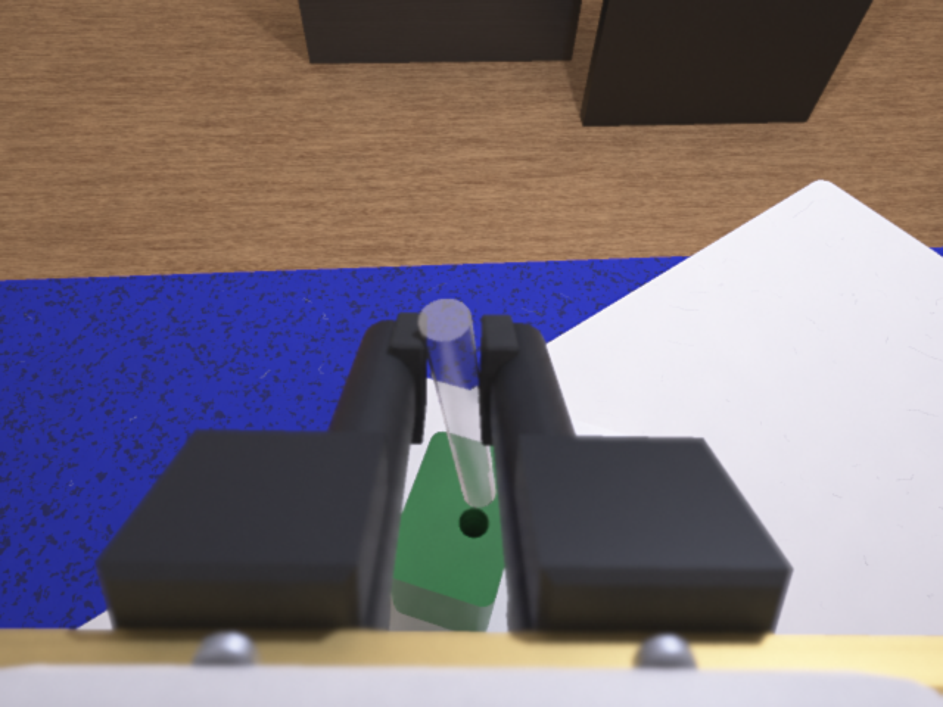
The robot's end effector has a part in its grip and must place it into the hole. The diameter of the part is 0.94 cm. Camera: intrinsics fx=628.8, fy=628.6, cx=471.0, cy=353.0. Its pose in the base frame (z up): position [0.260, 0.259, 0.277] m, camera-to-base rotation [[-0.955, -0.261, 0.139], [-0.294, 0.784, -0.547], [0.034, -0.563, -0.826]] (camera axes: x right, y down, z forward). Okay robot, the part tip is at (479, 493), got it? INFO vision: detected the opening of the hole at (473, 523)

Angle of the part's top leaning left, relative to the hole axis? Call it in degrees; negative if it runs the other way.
+7

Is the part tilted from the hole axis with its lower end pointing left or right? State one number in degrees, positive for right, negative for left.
+7

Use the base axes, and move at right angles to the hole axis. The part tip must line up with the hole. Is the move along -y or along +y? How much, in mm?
-y, 3.5 mm

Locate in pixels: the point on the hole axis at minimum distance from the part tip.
(478, 480)

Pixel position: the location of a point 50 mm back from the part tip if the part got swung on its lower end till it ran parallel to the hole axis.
(489, 406)

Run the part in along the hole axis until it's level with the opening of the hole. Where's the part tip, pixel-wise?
(474, 534)

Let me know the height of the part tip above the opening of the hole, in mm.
36.0 mm

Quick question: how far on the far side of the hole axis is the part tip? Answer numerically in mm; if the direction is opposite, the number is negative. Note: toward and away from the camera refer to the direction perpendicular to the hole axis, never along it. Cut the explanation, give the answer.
-3.7

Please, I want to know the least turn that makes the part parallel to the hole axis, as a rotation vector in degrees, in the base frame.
[3, -6, 0]

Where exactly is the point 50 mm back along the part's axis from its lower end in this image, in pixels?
(462, 408)

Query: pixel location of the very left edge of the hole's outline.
(458, 521)

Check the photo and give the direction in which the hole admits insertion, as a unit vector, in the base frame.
[0.00, 0.00, -1.00]

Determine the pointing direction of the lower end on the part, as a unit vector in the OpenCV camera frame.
[0.08, 0.55, 0.83]

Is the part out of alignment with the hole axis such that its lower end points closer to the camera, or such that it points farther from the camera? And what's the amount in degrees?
farther, 1 deg

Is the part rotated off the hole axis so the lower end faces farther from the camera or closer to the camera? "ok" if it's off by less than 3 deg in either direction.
ok

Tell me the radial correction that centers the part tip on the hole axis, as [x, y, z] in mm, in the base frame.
[1.4, -3.5, 0.0]
